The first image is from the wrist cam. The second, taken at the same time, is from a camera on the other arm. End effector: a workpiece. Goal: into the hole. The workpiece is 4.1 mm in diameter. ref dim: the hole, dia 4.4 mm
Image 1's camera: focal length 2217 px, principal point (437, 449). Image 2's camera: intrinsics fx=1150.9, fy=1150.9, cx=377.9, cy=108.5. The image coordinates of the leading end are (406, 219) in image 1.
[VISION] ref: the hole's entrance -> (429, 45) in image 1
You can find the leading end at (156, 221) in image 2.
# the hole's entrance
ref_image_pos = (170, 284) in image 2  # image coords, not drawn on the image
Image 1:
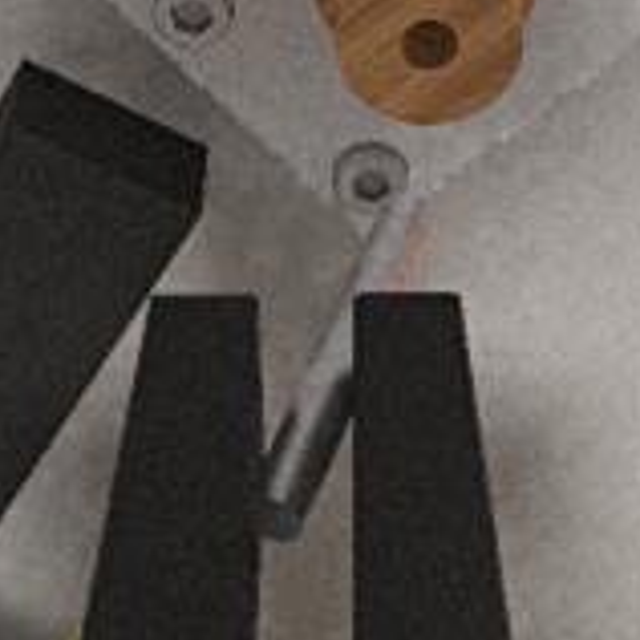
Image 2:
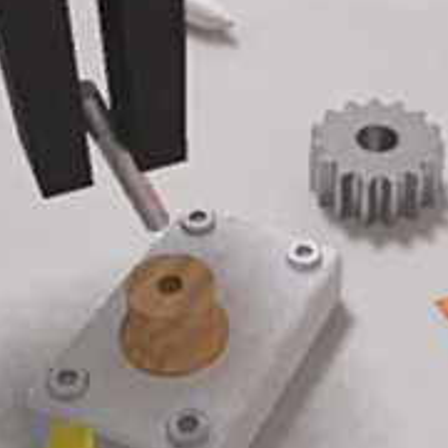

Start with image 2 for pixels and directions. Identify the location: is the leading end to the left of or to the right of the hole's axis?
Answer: left
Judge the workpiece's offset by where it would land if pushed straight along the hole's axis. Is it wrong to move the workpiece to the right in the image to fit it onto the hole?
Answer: No
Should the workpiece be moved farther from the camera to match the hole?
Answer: Yes
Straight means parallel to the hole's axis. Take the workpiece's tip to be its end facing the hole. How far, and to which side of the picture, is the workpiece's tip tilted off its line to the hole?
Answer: 15.3° to the right
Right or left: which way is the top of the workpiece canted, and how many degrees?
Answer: Left, 15.3 degrees
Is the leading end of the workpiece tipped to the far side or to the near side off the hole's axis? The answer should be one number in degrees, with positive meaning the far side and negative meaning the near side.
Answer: 9.1
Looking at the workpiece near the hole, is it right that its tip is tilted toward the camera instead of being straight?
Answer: No
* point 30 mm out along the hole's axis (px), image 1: (440, 279)
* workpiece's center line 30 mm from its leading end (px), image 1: (274, 514)
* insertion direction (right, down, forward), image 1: [-0.03, -0.66, 0.75]
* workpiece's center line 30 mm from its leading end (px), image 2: (82, 93)
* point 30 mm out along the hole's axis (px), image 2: (156, 143)
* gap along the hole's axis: 18.0 mm
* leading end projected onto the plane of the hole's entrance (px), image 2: (165, 303)
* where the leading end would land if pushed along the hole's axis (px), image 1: (402, 85)
